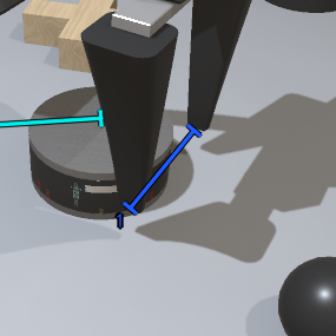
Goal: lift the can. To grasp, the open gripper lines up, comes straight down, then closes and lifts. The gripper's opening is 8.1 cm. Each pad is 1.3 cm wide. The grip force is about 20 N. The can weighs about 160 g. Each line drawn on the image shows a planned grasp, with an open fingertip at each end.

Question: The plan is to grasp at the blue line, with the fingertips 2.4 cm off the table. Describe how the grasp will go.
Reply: It slips out as the fingers close.
